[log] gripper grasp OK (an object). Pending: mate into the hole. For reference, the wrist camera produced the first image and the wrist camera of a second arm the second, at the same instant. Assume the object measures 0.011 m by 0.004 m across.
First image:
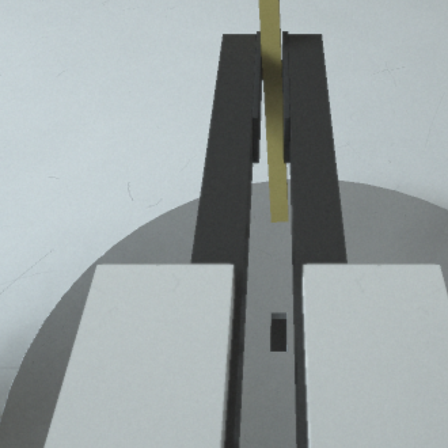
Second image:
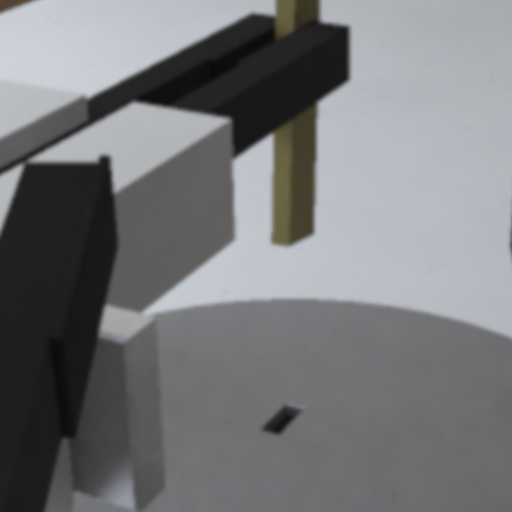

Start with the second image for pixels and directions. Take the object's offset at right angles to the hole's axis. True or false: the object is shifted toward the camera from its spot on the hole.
False
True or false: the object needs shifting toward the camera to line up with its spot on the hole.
True
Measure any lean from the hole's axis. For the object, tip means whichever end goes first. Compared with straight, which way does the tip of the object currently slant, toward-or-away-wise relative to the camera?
Toward the camera
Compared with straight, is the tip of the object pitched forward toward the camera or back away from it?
The tip is pitched forward toward the camera.
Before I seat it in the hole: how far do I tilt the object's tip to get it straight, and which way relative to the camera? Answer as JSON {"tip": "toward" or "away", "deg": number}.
{"tip": "away", "deg": 8.3}
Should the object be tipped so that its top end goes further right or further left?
left
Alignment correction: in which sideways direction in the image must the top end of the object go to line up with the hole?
Left
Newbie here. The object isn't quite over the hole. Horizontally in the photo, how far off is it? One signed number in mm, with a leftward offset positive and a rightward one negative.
-2 mm
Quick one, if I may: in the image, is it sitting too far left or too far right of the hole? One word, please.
right
